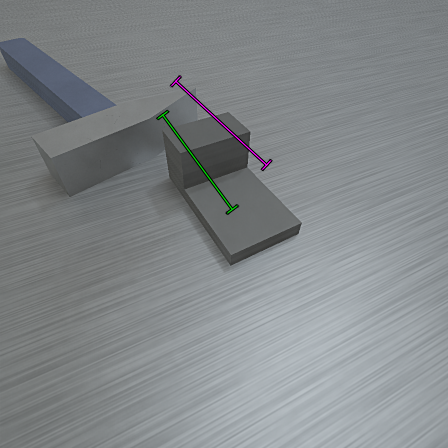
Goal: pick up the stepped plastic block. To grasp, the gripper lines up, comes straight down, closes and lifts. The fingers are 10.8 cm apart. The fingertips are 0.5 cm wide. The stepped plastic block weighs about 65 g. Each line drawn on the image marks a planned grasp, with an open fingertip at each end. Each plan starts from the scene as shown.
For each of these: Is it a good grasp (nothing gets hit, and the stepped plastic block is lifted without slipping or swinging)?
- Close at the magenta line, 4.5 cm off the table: No.
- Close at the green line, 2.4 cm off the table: No.
